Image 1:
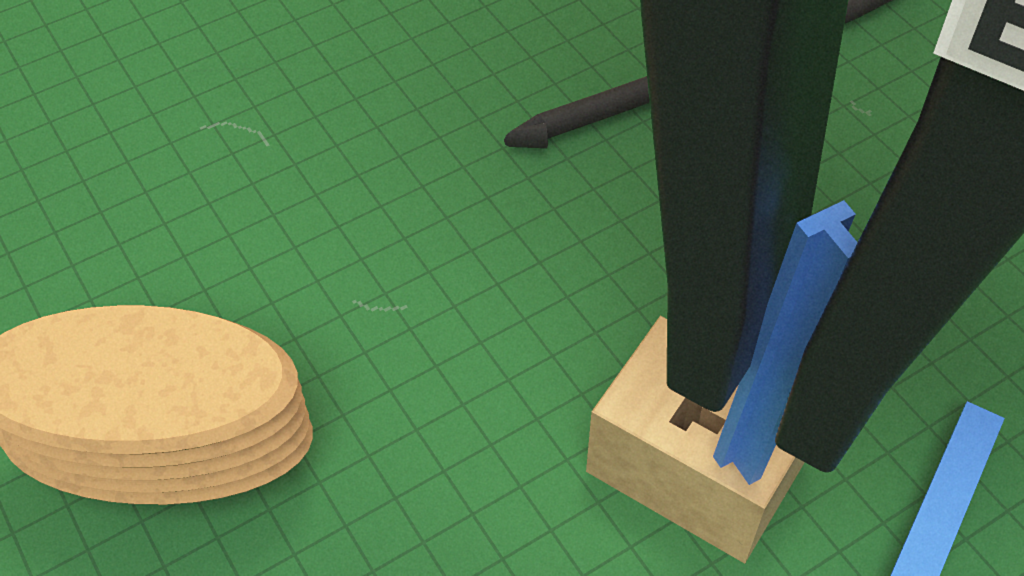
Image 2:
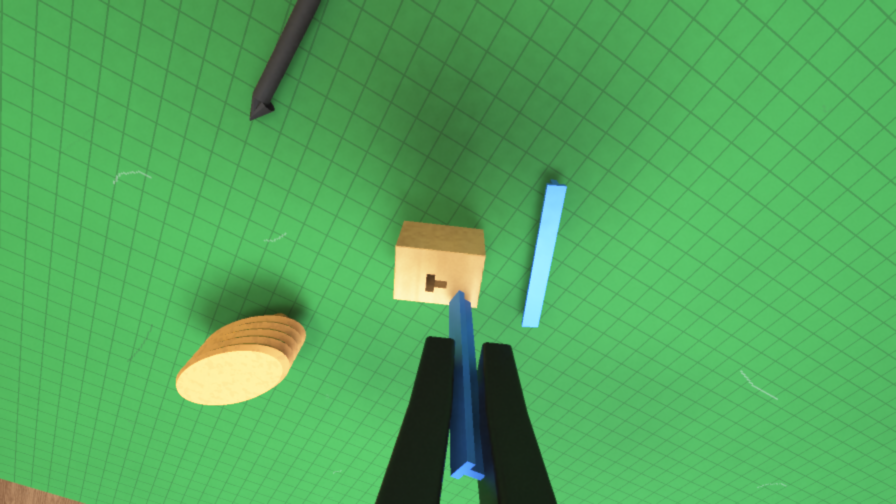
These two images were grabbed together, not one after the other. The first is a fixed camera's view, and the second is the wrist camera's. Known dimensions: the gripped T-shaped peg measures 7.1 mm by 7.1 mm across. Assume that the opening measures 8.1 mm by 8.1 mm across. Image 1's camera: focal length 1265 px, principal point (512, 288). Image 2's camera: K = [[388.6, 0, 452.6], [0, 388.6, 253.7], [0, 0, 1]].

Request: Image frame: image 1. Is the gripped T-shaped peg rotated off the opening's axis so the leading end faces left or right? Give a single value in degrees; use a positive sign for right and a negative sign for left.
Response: -2
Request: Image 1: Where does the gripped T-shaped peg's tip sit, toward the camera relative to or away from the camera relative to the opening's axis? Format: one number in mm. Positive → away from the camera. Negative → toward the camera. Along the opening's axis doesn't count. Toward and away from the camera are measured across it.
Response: -7.7
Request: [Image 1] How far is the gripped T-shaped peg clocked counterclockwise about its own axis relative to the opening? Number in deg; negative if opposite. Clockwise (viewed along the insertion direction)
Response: -27
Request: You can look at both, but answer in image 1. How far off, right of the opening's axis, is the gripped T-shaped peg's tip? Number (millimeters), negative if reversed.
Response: 8.7
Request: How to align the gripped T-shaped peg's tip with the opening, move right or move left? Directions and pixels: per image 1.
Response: left
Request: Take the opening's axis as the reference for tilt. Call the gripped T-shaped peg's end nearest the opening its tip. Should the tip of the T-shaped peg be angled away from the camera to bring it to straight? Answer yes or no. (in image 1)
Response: no
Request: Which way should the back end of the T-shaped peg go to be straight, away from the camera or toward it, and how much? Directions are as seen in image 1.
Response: Away from the camera, 2 degrees.
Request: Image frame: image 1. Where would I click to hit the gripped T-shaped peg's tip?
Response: (742, 464)
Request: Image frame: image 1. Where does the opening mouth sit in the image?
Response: (701, 416)
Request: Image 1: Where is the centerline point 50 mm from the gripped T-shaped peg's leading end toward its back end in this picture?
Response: (808, 305)
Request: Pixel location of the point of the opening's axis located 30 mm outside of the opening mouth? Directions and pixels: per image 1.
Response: (723, 317)
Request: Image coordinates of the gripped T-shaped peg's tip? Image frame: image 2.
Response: (461, 300)
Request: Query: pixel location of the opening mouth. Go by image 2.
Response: (436, 283)
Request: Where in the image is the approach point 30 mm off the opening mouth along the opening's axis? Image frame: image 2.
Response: (429, 336)
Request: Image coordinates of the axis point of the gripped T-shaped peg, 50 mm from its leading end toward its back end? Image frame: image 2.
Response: (467, 412)
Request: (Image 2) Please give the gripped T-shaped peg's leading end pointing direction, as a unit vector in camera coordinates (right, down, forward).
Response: [-0.01, -0.51, 0.86]
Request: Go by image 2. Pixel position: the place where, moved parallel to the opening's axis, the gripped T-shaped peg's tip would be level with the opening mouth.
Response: (461, 297)
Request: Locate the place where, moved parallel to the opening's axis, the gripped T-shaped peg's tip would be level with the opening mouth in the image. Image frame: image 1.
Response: (741, 469)
